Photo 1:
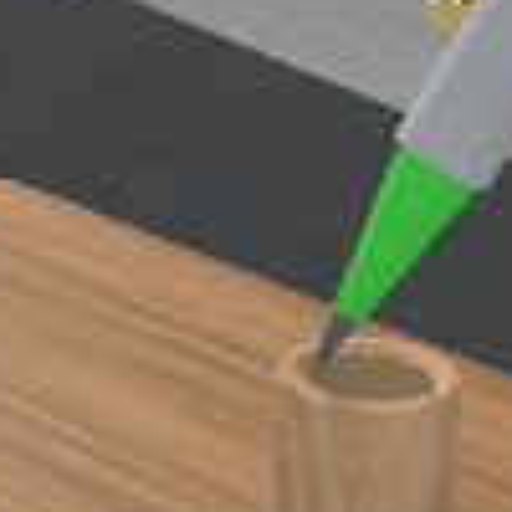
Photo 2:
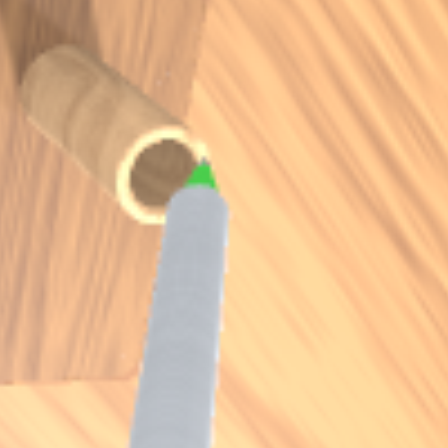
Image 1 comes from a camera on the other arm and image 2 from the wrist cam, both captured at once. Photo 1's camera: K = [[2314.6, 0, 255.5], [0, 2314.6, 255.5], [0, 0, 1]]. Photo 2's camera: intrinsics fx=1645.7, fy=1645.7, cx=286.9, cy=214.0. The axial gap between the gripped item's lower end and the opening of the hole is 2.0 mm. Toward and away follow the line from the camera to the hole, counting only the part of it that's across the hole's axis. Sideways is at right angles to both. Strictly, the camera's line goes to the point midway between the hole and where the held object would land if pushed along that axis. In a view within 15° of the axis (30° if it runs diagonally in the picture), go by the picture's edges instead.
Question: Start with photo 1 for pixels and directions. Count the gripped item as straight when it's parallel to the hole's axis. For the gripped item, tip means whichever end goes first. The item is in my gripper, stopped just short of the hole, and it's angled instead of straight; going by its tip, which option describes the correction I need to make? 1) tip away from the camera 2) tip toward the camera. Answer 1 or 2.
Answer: 1

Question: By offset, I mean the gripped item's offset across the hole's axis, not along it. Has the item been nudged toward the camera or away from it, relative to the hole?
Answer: Toward it

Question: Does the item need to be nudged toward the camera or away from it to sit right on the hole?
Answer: Away from it

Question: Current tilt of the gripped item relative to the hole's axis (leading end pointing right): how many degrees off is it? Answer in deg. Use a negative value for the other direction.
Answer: -26.6

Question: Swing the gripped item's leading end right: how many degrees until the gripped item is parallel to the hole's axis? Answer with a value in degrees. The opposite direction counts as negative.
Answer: 26.6
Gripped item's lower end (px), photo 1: x=317, y=363
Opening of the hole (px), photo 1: x=370, y=370
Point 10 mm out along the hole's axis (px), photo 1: x=379, y=263
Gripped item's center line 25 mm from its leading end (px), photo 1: x=471, y=112
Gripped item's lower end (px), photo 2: x=204, y=159
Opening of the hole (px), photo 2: x=165, y=176
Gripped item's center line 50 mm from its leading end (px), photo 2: x=186, y=311
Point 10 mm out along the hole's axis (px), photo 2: x=193, y=199
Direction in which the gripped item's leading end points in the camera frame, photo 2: [0.00, -0.41, 0.91]
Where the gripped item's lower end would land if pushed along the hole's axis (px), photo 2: x=199, y=155
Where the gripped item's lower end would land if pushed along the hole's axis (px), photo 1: x=315, y=384

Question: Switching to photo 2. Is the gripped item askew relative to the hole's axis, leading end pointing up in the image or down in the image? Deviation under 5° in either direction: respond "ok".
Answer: Up
